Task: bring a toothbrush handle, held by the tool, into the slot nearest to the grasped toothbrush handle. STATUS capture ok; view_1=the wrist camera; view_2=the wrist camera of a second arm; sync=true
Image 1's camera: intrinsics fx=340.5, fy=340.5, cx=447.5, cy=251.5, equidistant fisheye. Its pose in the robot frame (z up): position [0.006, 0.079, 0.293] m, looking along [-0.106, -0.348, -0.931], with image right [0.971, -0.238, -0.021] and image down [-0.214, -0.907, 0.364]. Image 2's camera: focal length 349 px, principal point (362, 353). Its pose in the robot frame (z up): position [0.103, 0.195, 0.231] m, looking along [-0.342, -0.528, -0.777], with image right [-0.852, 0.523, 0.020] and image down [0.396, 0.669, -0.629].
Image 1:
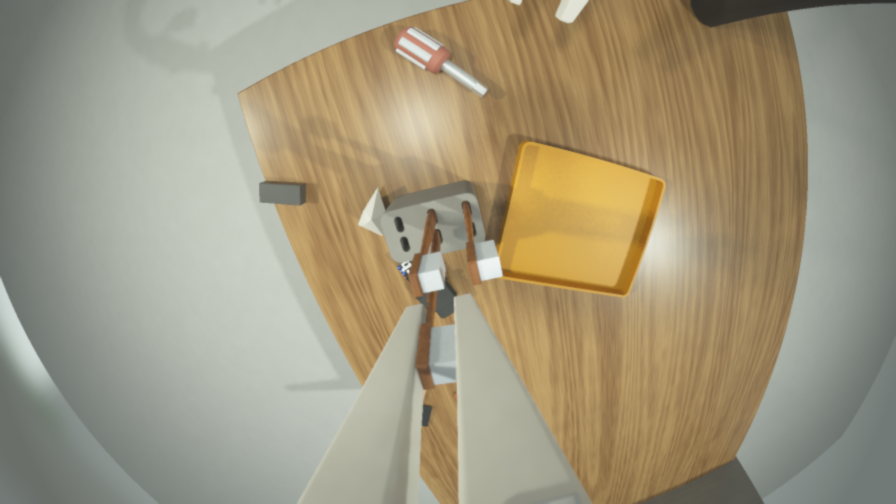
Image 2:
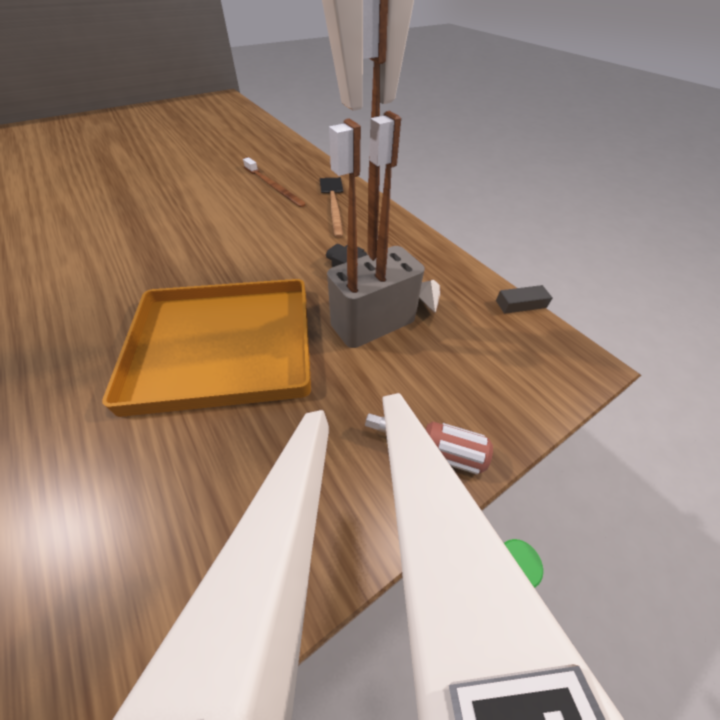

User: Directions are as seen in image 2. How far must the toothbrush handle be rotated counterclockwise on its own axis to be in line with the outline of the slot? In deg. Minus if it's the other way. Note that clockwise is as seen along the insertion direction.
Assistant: 4
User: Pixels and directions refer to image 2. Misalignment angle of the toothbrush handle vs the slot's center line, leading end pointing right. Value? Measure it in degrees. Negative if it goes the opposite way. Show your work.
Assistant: Leading end at (372, 258)
50 mm back along its center line: (373, 195)
If it were straight, that would be at (375, 194)
The difference has a component of 1.7 px left
At about 1.52 px/mm, that's 1.7 / 1.52 = 1.1 mm
Its back end leans asin(1.1 / 50) = 1° that way, so its leading end points right
Answer: 1
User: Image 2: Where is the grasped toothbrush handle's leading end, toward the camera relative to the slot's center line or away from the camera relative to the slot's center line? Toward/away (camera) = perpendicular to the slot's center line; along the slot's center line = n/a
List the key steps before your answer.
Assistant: Image 2: leading end at (372, 258), slot at (369, 266)
Image 1: leading end at (436, 235), slot at (437, 236)
Let g be the gap along the axis, d the offset away from image 2's camera, and s the offset to the right in image 2
s ≈ 1.7 mm
In image 2 it looks 6.1 mm out along the axis: 0.8 g + 0.6 d = 6.1
In image 1 it looks -0.9 mm out along the axis: 0.33 g + 0.93 d - 0.19 s = -0.9
Solving: g = 11.0 mm, d = -4.5 mm
Answer: Toward
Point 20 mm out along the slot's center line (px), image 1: (436, 246)
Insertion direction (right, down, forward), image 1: [0.02, -0.36, 0.93]
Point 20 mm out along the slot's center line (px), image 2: (370, 244)
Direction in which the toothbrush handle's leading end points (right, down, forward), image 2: [0.00, 0.62, 0.79]
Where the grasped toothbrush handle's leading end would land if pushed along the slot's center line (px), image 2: (371, 270)
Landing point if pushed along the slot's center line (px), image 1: (437, 230)
